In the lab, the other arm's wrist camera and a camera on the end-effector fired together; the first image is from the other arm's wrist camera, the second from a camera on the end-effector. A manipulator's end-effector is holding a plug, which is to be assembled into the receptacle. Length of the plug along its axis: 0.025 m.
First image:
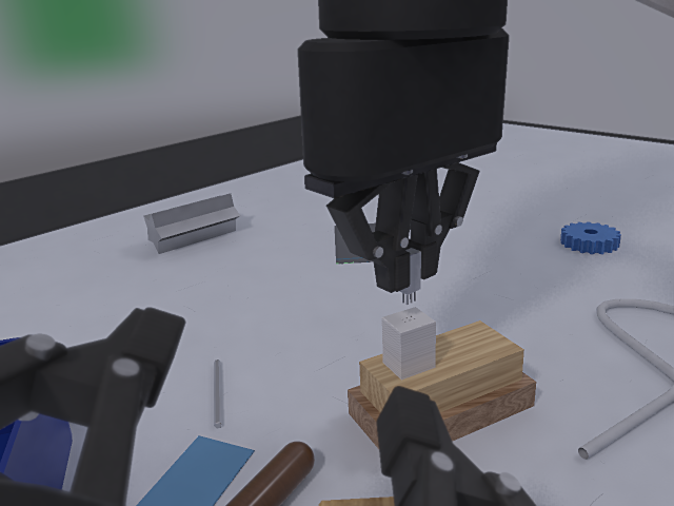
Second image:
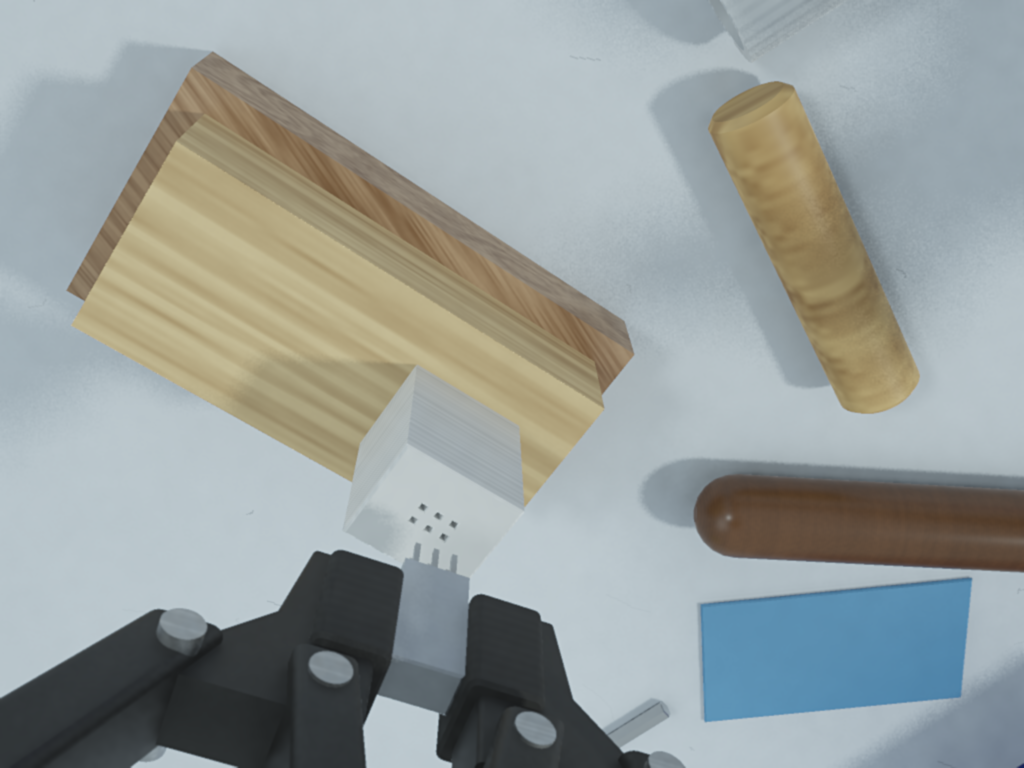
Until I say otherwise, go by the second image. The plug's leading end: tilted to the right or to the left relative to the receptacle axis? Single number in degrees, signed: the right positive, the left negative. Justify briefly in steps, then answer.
Leading end at (432, 558)
20 mm back along its center line: (422, 656)
If it were straight, that would be at (425, 658)
The difference has a component of 3.7 px to the left
At about 8.64 px/mm, that's 3.7 / 8.64 = 0.4 mm
Its back end leans asin(0.4 / 20) = 1° that way, so its leading end points to the right
Answer: 1
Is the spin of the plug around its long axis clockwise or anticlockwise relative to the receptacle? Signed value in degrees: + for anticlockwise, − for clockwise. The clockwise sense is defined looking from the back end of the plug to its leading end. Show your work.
Across its leading end, its midline runs from (411, 552) to (453, 565)
Matched to the receptacle, that would run from (414, 548) to (451, 569)
So it's rolled about 14° anticlockwise
Answer: 14
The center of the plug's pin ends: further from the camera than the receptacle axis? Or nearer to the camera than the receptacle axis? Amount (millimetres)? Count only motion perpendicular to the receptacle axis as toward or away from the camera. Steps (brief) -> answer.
The second image: leading end at (432, 558), receptacle at (433, 522)
The first image: leading end at (409, 301), receptacle at (408, 318)
Let g be the gap along the axis, d the offset away from the second image's camera, and s the offset to the right in the second image
s ≈ 0.3 mm
In the second image it looks 4.7 mm out along the axis: 0.54 g + 0.84 d = 4.7
In the first image it looks 7.9 mm out along the axis: 0.87 g + 0.23 d - 0.44 s = 7.9
Solving: g = 9.3 mm, d = -0.4 mm
Answer: 0.4 mm nearer
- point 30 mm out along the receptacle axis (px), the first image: (408, 261)
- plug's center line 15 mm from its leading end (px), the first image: (409, 272)
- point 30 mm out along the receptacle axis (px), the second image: (422, 664)
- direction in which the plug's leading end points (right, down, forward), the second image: [-0.01, -0.42, 0.91]
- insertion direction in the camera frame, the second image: [-0.03, -0.43, 0.90]
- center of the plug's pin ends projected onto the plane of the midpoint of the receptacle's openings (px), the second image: (435, 520)
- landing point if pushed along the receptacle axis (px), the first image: (409, 319)
